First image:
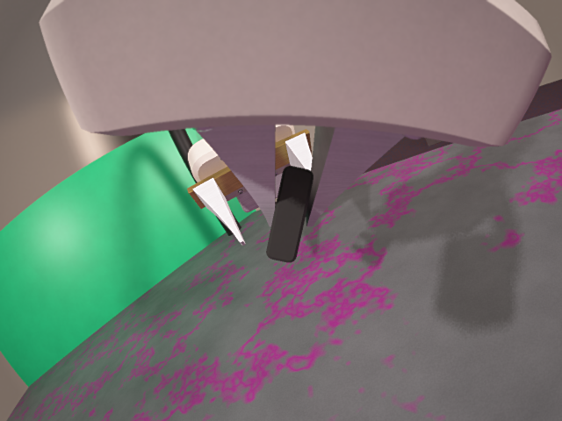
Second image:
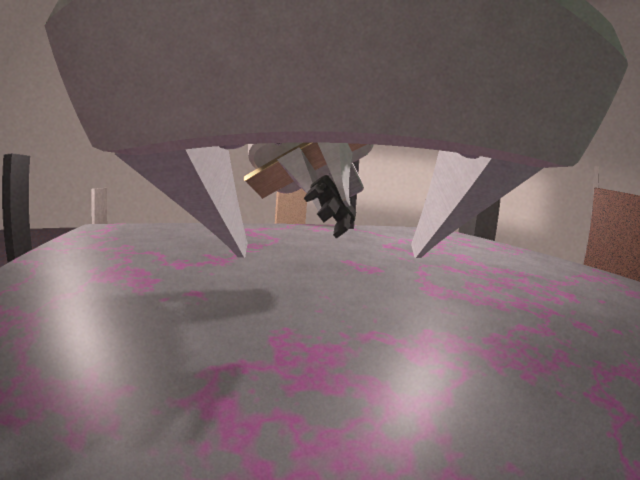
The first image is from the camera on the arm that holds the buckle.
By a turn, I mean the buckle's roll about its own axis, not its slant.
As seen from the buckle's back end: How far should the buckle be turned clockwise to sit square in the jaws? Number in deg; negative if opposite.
-11
